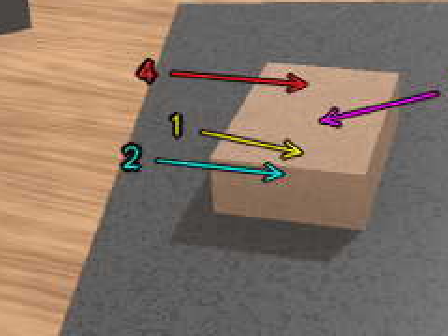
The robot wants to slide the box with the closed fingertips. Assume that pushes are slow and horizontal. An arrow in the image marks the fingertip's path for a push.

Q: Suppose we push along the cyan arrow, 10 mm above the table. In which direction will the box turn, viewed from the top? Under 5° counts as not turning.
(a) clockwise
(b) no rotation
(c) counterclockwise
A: c
